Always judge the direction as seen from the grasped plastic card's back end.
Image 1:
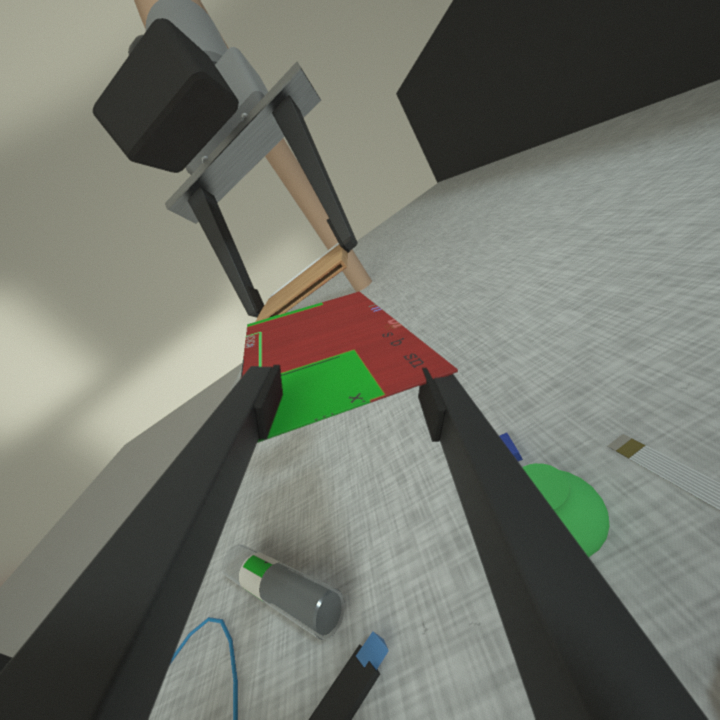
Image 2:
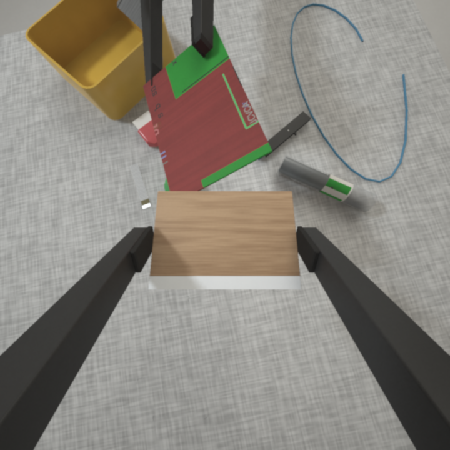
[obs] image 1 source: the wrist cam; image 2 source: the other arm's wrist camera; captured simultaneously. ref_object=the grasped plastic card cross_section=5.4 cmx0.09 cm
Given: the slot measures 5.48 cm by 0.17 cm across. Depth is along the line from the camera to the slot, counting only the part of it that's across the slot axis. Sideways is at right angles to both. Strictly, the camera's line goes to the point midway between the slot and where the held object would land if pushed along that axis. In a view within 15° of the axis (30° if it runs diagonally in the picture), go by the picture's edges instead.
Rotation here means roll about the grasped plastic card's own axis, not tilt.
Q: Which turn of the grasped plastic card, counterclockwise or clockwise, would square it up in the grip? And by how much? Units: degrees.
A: 14.1° clockwise
